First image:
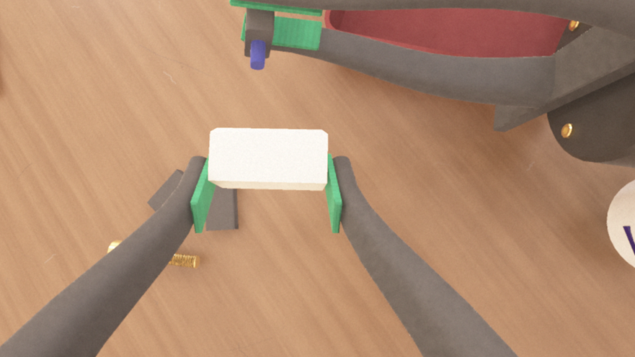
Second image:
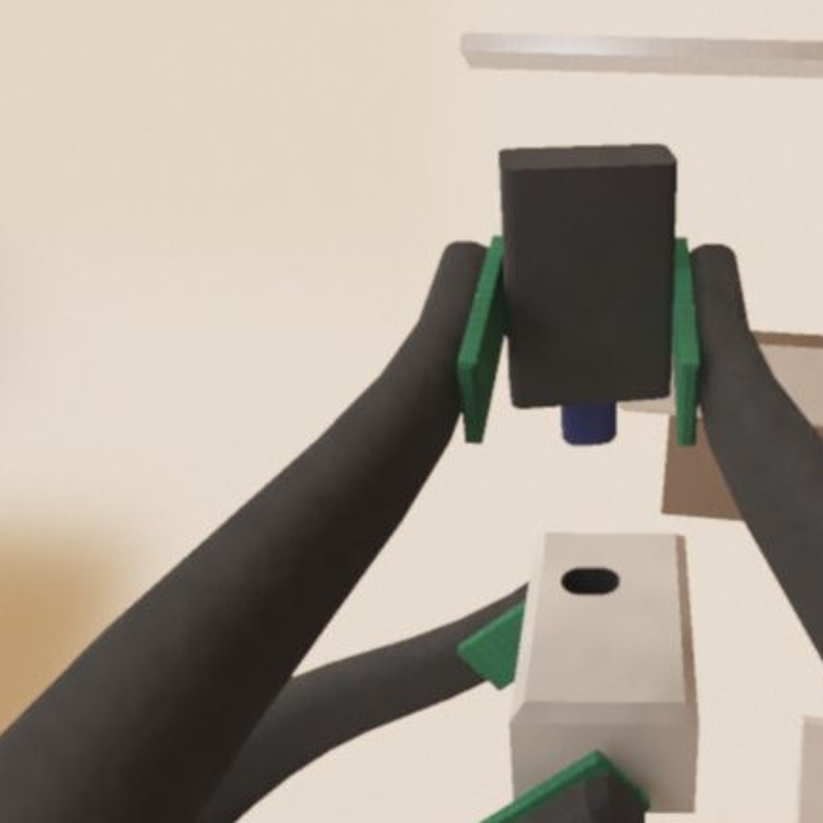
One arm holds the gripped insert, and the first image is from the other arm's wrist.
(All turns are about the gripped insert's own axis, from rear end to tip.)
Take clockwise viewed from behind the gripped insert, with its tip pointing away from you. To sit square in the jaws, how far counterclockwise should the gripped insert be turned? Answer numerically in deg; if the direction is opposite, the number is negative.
-10
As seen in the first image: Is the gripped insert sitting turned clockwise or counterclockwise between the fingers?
clockwise
